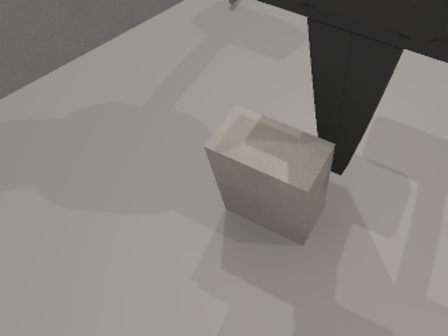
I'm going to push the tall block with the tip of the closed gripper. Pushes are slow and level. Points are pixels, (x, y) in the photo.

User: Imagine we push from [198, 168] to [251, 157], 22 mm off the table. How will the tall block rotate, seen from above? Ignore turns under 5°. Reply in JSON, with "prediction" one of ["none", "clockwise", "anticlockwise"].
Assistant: {"prediction": "clockwise"}

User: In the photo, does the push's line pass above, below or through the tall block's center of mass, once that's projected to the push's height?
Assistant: Above it

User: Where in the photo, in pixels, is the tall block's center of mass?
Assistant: [272, 181]
